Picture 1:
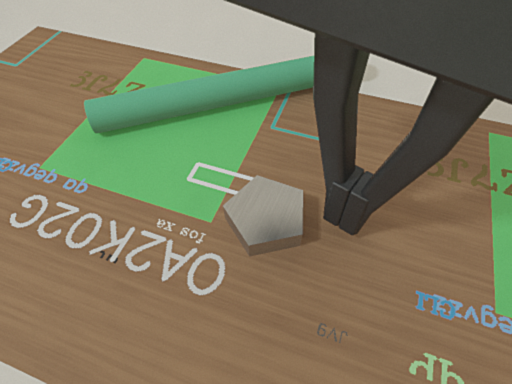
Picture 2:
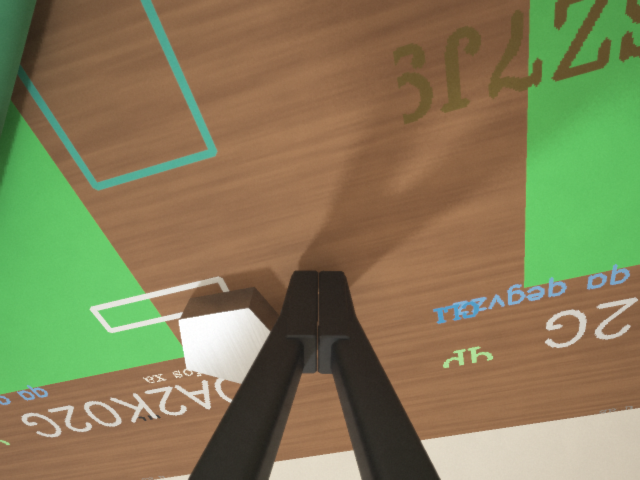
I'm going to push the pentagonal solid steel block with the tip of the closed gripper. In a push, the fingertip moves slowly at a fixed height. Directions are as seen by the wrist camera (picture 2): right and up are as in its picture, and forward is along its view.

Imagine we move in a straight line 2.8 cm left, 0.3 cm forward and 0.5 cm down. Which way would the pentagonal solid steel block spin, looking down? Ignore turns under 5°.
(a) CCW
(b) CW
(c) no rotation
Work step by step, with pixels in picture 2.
The push goes from (318, 287) to (244, 300).
In picture 2, it goes mostly left.
The center of mass is at (234, 337).
The push's line passes above the center of mass.
Pushing left, above the center of mass, turns it counterclockwise.
Answer: a
